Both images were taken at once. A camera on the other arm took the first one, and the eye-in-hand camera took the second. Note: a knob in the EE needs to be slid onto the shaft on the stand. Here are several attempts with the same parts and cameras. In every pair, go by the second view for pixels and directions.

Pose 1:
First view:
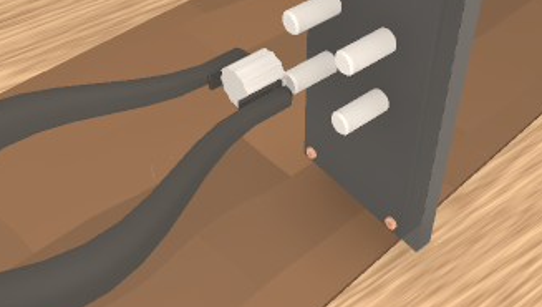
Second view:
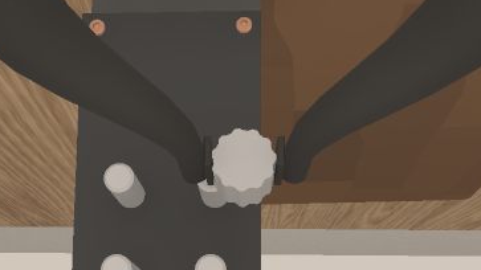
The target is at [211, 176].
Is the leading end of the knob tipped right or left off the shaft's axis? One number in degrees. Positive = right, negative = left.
0
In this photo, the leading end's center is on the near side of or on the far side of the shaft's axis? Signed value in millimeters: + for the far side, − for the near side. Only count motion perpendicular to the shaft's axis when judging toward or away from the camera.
-1.8
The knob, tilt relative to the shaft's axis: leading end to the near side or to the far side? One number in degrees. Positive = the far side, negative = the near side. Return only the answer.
0
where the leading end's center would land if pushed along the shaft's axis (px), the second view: [244, 178]

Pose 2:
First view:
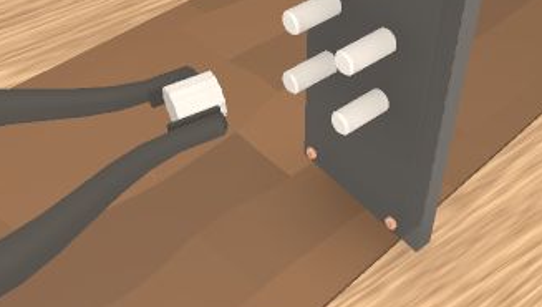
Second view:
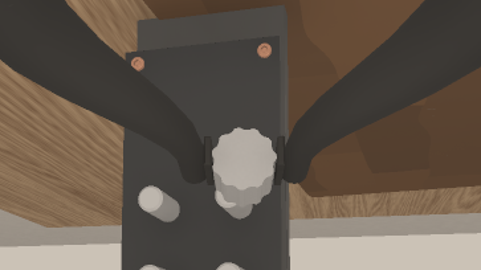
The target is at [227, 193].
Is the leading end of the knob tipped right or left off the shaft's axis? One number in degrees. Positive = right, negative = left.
-12
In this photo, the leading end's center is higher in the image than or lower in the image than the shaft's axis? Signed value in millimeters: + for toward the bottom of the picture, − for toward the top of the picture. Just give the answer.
+1.5
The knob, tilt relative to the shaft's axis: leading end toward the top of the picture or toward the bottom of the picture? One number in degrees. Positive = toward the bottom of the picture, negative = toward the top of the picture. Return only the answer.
+3
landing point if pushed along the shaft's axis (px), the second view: [259, 196]

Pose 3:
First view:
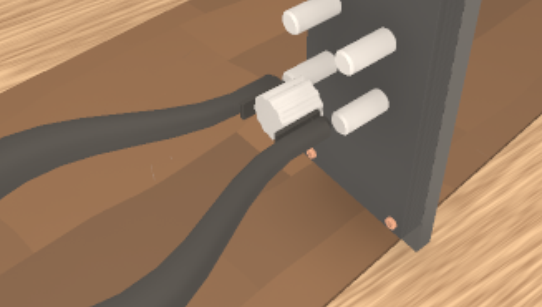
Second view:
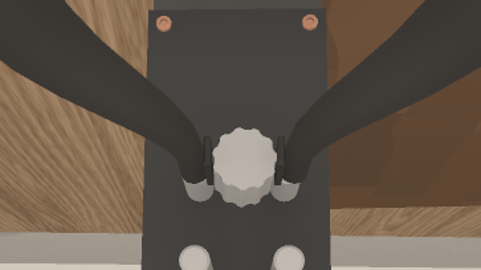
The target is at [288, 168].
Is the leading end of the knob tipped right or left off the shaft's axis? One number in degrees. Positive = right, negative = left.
-2
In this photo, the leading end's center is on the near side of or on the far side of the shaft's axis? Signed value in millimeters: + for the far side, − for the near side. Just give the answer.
-4.9
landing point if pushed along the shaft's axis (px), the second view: [242, 180]

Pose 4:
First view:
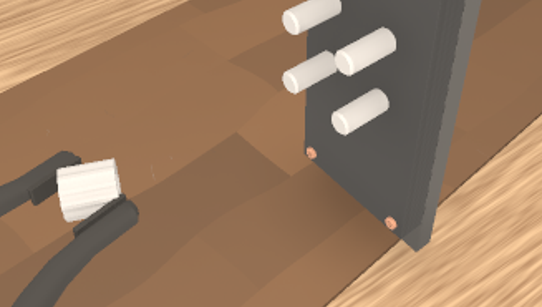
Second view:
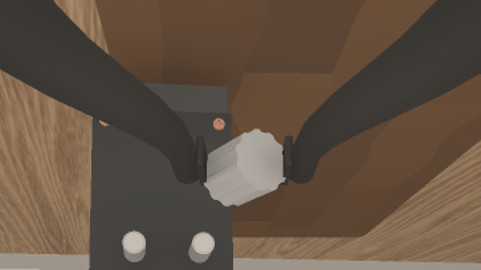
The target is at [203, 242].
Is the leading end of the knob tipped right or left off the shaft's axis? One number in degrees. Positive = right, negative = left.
-25
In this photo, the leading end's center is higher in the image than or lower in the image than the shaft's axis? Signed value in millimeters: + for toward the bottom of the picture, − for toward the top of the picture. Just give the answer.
-4.3
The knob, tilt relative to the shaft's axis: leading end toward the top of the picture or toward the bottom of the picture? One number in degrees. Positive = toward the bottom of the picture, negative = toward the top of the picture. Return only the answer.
+1
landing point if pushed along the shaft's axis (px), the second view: [203, 232]

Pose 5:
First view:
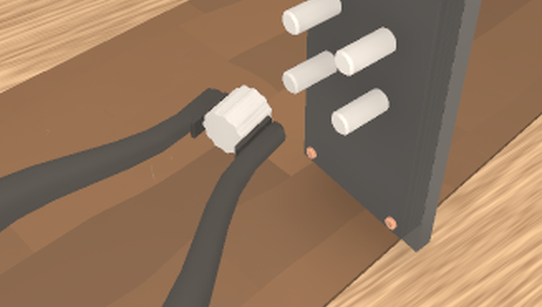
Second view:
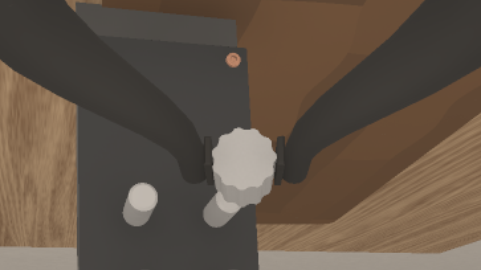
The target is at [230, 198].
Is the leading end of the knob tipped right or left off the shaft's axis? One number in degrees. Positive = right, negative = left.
+16
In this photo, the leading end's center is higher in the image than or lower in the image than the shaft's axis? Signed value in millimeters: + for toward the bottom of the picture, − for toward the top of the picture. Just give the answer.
-1.3
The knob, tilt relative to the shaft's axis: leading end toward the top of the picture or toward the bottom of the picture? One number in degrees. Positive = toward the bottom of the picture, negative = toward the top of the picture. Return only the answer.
-1
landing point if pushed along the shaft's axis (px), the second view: [229, 194]

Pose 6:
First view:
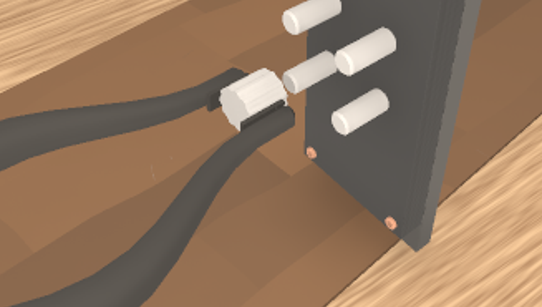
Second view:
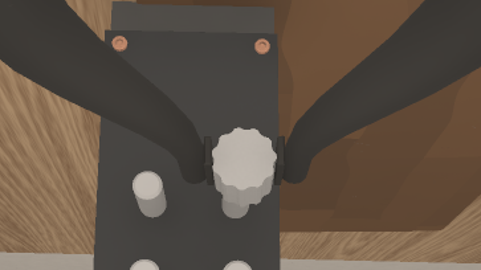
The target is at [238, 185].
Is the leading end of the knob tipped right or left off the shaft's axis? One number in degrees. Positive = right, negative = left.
+3
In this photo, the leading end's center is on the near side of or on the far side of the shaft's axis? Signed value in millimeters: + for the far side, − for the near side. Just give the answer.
+0.2
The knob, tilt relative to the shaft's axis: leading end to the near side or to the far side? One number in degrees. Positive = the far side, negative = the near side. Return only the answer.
+3
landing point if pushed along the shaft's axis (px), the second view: [242, 185]
